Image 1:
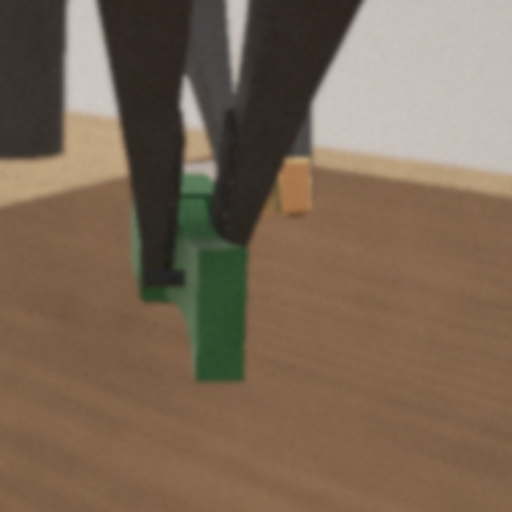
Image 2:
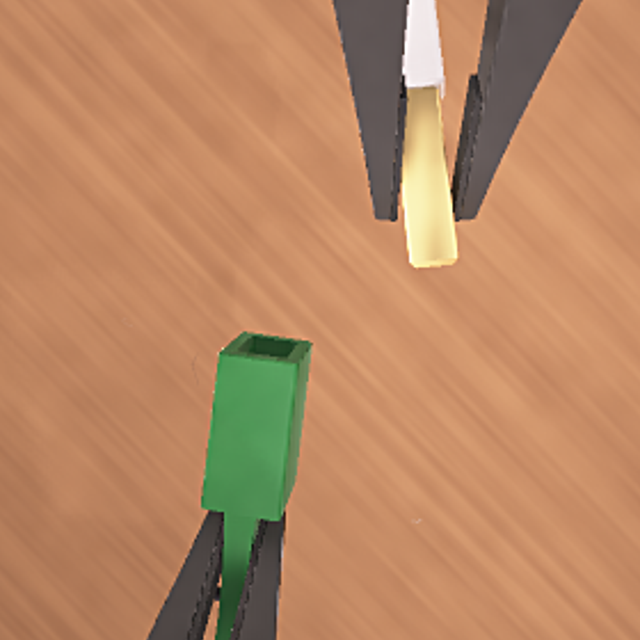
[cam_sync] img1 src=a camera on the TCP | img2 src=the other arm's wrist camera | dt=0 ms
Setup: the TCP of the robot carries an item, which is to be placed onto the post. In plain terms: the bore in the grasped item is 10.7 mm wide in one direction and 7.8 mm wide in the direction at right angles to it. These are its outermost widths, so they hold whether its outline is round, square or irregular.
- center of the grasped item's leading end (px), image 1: (169, 220)
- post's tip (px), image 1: (295, 186)
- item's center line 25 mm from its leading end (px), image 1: (186, 251)
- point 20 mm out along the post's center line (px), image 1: (354, 184)
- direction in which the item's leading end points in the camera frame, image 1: [0.01, -0.22, 0.98]
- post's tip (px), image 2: (434, 265)
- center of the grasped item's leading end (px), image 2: (268, 346)
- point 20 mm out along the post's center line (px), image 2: (450, 404)
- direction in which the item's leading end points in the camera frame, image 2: [0.12, -0.99, -0.01]
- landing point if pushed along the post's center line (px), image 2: (263, 283)
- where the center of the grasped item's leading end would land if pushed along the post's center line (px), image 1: (151, 218)

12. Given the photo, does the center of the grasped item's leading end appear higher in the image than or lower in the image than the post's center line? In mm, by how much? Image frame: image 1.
lower, 5.7 mm

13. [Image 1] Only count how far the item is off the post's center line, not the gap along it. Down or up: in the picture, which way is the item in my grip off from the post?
down

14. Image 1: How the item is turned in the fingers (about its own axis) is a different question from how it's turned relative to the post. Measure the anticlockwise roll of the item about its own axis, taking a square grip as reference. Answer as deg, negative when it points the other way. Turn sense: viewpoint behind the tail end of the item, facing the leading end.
0

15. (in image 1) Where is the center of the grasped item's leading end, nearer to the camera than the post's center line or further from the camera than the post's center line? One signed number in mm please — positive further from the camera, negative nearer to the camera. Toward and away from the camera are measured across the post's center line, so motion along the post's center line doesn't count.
-26.8

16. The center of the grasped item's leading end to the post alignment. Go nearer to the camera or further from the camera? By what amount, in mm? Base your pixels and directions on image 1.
further, 26.8 mm

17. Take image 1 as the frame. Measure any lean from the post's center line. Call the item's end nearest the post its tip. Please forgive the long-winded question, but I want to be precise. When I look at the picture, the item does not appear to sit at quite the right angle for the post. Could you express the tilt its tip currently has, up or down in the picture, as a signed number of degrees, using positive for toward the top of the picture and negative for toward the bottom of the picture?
+8°

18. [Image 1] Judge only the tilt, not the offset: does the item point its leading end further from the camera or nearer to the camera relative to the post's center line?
further

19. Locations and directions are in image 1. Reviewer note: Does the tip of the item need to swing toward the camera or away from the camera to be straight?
The tip needs to swing 13° toward the camera.
